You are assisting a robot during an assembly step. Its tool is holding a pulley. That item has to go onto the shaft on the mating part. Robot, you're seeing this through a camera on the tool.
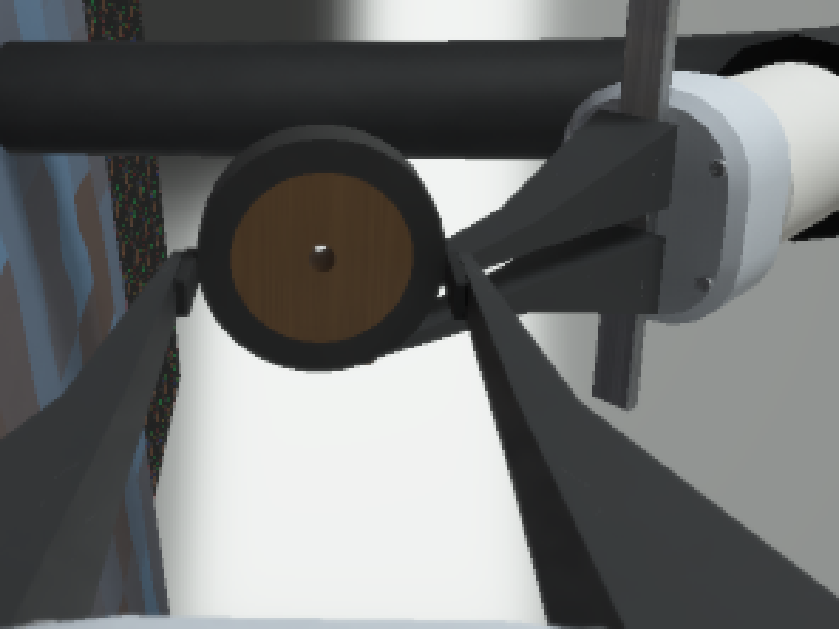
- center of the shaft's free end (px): (366, 358)
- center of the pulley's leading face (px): (318, 237)
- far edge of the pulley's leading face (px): (329, 344)
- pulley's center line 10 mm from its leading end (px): (321, 257)
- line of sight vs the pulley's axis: 21 degrees
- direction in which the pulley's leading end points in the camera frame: [-0.04, -0.27, 0.96]
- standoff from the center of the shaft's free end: 4.4 mm
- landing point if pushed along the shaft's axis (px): (318, 229)
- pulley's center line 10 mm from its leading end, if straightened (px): (319, 257)
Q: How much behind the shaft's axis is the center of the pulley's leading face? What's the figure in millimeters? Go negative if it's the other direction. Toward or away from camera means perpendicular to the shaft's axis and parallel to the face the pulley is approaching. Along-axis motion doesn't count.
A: -28.5
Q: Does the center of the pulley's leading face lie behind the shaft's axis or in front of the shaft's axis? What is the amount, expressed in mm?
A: 28.5 mm in front
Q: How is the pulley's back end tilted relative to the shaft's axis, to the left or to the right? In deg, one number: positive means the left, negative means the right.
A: -2
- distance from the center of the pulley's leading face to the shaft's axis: 29.4 mm
